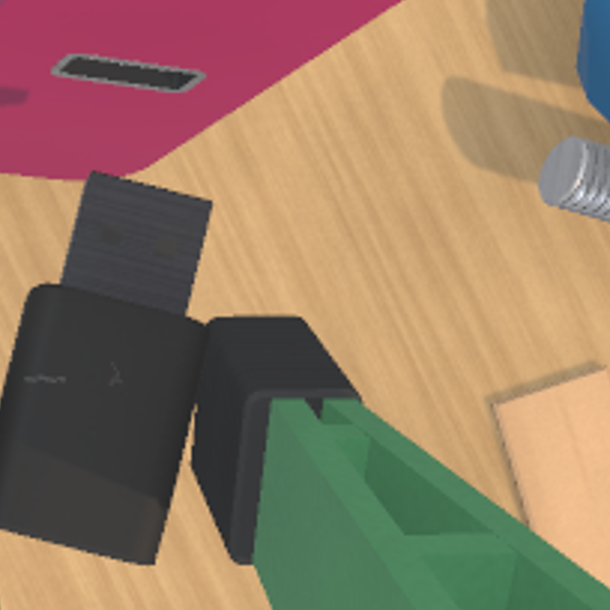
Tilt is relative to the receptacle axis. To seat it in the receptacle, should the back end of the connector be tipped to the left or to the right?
right
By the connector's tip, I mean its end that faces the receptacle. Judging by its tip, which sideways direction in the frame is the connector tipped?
Right
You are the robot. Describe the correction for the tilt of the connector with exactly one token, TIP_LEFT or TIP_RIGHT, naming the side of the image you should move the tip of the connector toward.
TIP_LEFT
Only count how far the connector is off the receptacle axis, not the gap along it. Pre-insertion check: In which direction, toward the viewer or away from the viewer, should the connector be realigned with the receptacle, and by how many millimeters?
Away from the viewer, 1.6 mm
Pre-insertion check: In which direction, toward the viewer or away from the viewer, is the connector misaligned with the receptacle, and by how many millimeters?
Toward the viewer, 1.6 mm
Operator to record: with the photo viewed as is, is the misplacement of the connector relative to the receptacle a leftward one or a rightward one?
Rightward
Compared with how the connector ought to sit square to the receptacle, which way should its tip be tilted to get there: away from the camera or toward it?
Toward it
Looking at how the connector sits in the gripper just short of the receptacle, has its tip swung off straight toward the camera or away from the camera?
Its tip has swung 3° away from the camera.
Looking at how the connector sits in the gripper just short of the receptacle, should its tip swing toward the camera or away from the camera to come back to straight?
Its tip should swing 3° toward the camera.
